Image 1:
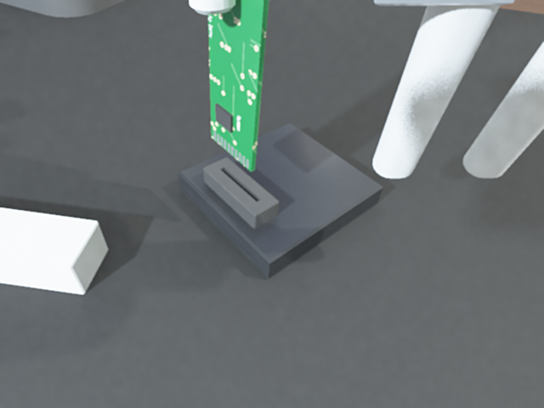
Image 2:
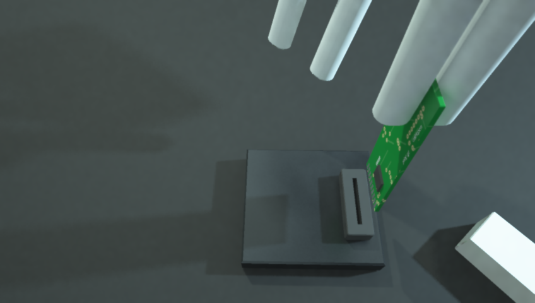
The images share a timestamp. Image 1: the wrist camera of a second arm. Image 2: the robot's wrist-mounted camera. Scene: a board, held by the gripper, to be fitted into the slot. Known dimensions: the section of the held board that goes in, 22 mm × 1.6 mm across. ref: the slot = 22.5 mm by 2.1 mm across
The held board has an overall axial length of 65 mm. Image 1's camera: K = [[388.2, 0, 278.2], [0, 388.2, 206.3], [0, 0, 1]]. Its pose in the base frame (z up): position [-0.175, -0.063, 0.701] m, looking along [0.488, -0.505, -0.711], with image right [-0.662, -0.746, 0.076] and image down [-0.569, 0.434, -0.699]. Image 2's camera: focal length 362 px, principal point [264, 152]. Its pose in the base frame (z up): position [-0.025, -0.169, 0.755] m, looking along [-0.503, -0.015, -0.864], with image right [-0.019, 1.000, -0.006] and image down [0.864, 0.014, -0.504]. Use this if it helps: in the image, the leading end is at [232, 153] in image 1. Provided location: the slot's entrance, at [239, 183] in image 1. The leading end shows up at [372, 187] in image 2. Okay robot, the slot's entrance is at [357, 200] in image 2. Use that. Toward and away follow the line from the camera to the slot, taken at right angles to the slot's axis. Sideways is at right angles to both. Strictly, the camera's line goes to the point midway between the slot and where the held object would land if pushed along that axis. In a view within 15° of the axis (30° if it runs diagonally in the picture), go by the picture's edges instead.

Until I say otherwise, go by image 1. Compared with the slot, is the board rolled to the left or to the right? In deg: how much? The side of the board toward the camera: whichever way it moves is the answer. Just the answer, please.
Right, 1°

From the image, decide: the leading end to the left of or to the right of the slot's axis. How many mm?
Left, 2.6 mm

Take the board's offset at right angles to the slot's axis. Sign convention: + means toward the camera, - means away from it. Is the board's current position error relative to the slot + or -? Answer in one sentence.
The error is +.

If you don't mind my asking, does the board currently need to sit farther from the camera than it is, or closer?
farther

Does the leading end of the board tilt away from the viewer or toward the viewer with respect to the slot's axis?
Away

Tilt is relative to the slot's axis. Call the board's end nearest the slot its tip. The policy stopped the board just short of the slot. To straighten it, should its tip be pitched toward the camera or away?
Its tip should be pitched toward the camera.
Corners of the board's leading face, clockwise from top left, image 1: [211, 137], [215, 136], [254, 170], [251, 172]
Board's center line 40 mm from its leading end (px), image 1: [235, 38]
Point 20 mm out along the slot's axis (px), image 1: [240, 139]
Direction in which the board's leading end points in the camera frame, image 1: [-0.11, 0.67, 0.73]
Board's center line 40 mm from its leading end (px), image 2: [402, 129]
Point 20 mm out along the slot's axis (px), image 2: [367, 181]
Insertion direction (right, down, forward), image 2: [0.01, 0.50, 0.86]
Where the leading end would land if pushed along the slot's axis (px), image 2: [363, 201]
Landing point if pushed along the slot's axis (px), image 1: [232, 186]
